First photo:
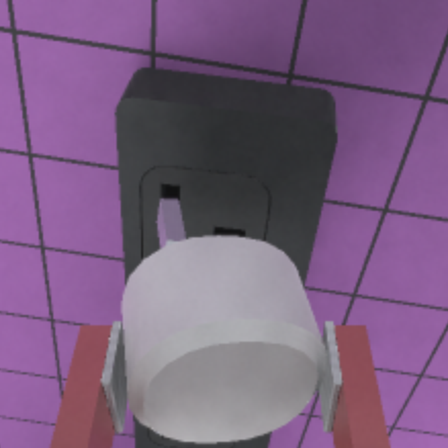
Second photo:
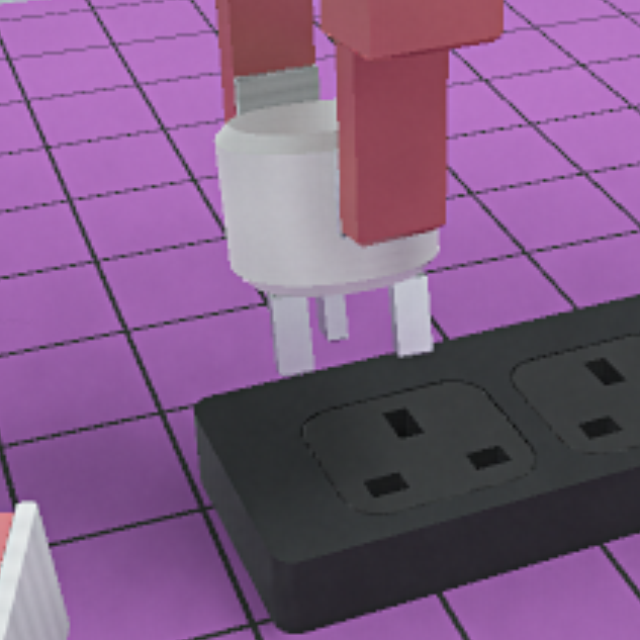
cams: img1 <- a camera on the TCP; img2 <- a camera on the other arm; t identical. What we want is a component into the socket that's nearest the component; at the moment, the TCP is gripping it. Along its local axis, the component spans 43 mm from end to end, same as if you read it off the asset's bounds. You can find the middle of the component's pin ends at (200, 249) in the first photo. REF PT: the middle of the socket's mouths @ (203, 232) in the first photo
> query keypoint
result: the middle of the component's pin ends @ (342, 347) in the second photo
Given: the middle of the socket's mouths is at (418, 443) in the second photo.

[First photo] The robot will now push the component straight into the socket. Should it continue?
No. Tilt the component's back end 16 deg to the left, pivoting on its leading end. Roll it 7 deg anticlockwise, as seen from its back end. Shift the component 15 mm away from the viewer. Then guide it straight in.
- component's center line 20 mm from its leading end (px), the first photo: (213, 309)
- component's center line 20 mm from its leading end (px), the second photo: (332, 242)
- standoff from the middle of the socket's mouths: 26 mm
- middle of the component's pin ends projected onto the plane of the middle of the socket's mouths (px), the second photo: (344, 455)
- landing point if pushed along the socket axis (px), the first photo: (213, 189)
